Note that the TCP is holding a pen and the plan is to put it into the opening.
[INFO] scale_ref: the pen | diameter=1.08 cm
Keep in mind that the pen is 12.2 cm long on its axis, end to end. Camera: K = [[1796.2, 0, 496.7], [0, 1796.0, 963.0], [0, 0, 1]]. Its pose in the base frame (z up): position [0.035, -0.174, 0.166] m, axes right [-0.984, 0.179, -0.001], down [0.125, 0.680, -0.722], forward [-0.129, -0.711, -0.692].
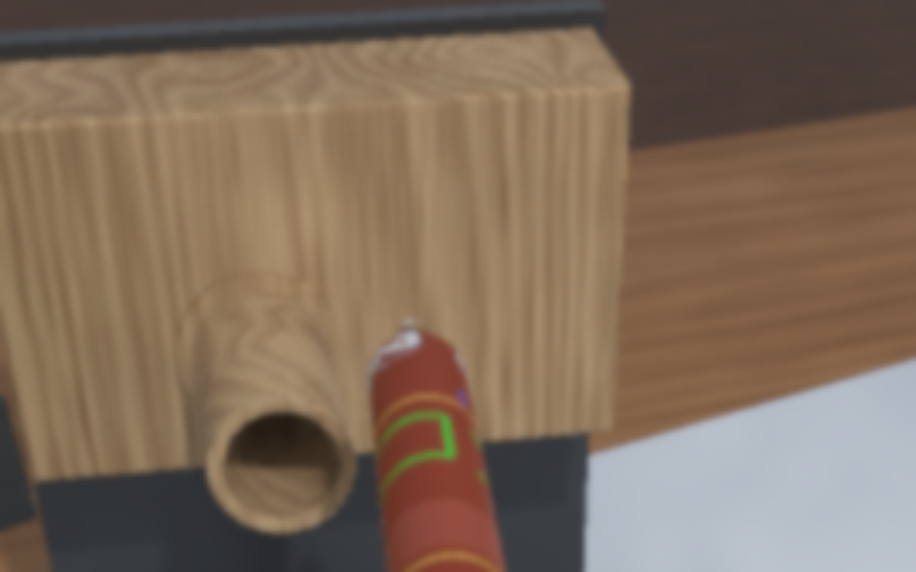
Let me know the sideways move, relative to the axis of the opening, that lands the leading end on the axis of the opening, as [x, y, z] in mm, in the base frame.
[15.6, 0.0, -18.9]

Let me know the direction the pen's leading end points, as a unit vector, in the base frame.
[-0.08, -1.00, 0.01]

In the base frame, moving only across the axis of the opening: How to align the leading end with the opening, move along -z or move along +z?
-z

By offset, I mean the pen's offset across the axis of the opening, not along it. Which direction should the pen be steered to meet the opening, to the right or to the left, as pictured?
It should be steered to the left.

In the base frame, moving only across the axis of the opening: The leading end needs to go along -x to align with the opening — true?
No

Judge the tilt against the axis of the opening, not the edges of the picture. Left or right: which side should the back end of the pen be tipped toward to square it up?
Right

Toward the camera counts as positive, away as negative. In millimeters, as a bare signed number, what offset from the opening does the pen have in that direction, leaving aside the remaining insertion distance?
15.8

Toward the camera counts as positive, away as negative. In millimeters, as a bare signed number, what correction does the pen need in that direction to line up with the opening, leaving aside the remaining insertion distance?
-15.8
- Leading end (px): (409, 324)
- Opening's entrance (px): (282, 468)
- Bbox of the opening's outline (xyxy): [223, 413, 340, 520]
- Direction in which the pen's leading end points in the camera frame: [-0.10, -0.69, 0.71]
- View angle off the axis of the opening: 28 degrees
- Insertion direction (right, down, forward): [-0.18, -0.68, 0.71]
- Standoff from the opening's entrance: 4.7 mm
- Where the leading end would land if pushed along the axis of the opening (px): (403, 306)
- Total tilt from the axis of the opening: 5 degrees
